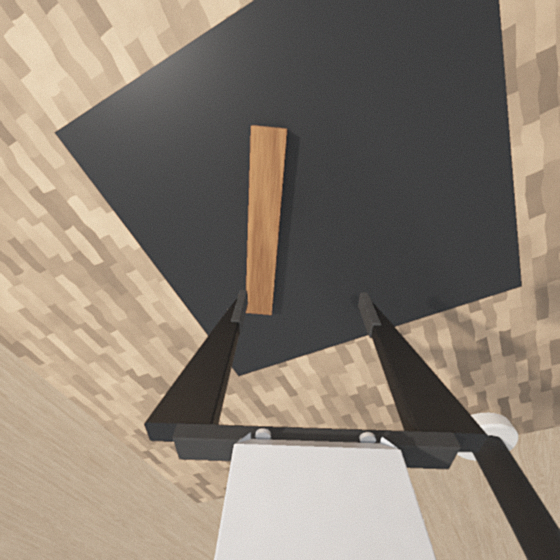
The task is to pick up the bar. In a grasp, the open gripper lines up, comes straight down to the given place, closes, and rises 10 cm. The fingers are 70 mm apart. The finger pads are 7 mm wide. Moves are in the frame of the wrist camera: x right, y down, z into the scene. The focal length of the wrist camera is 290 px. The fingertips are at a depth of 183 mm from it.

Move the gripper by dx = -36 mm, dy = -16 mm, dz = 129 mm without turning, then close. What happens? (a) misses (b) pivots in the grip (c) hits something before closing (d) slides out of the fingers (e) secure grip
e

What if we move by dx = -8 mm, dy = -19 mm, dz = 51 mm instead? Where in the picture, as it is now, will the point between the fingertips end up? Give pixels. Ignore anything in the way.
(288, 270)

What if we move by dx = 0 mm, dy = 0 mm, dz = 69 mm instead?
(296, 293)
